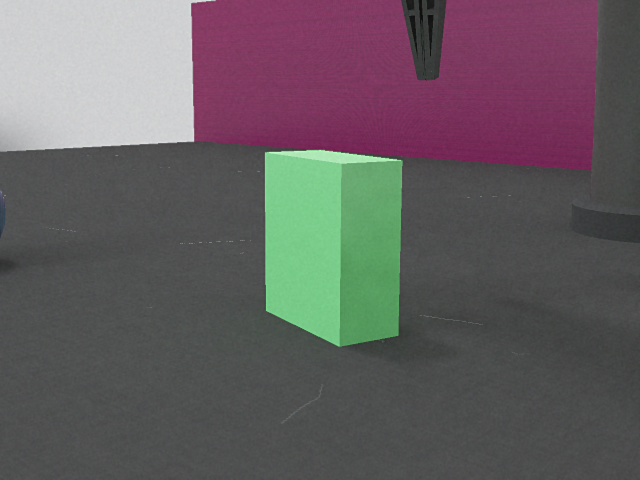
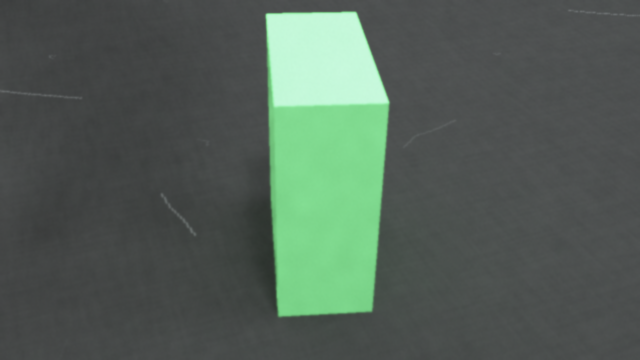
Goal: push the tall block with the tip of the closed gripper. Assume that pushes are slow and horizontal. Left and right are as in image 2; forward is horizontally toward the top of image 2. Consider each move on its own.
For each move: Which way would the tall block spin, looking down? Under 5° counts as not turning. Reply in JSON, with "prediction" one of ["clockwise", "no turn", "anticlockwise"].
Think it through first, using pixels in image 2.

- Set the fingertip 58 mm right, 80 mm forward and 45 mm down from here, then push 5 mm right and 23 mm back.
Center of mass: [318, 159]
Path: [290, 38] to [304, 69]
The line of the push goes through the center of mass.
That leaves almost no lever to turn it.
Answer: {"prediction": "no turn"}

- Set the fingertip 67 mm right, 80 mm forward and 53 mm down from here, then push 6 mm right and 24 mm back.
Center of mass: [318, 159]
Path: [318, 61] to [337, 96]
Looking along the push, its line passes 10 mm left of the center of mass.
Pushing on the left turns it clockwise.
Answer: {"prediction": "clockwise"}

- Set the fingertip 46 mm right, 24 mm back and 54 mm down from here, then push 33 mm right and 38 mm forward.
Center of mass: [318, 159]
Path: [217, 274] to [365, 175]
Looking along the push, its line passes 23 mm right of the center of mass.
Pushing on the right turns it counterclockwise.
Answer: {"prediction": "anticlockwise"}

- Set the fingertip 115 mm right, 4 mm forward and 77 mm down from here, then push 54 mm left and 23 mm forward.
Center of mass: [318, 159]
Path: [498, 272] to [295, 217]
Looking along the push, its line passes 11 mm left of the center of mass.
Pushing on the left turns it clockwise.
Answer: {"prediction": "clockwise"}
